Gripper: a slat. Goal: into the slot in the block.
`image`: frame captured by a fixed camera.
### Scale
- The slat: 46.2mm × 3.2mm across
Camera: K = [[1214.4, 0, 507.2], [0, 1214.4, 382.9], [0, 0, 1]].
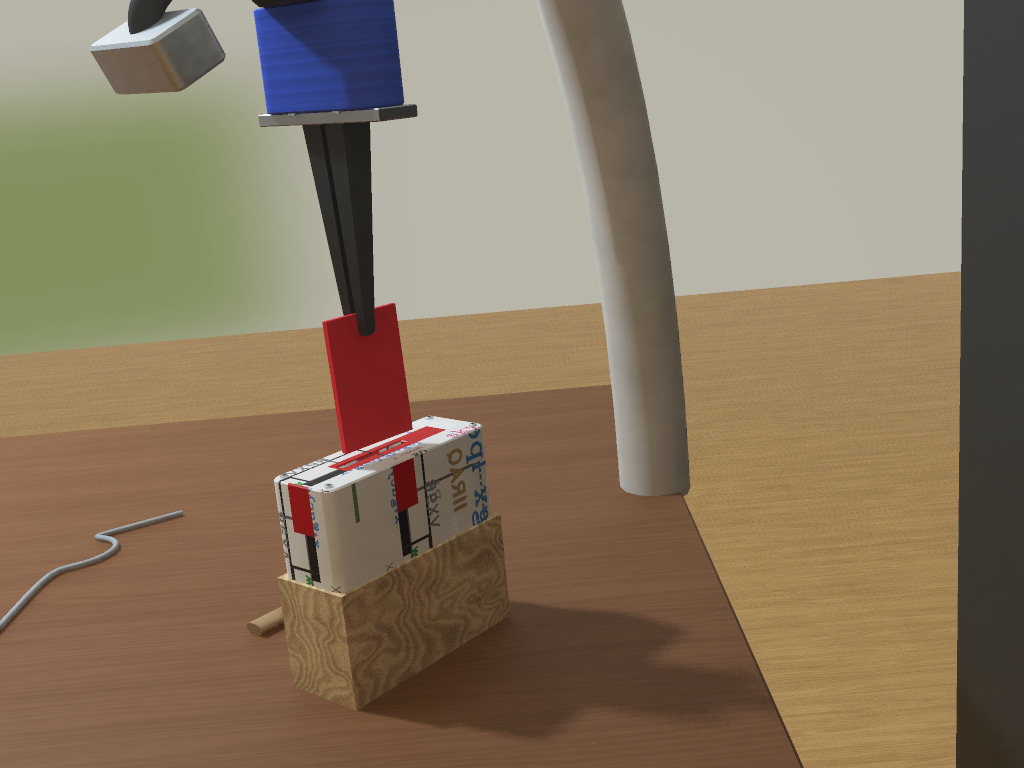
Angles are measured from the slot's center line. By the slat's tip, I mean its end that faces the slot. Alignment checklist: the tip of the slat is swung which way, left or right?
right
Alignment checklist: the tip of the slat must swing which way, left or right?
left
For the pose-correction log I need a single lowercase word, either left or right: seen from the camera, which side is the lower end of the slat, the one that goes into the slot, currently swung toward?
right
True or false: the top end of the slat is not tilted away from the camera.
False
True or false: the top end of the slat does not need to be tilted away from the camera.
True
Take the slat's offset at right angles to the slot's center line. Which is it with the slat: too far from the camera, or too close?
Too close to the camera, 4.7 mm.
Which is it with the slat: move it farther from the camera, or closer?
Move it farther from the camera, 4.7 mm.
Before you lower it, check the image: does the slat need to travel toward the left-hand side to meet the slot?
Yes
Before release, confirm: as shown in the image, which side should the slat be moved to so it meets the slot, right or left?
Left
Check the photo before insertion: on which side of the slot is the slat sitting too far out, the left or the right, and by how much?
The right, 3.9 mm
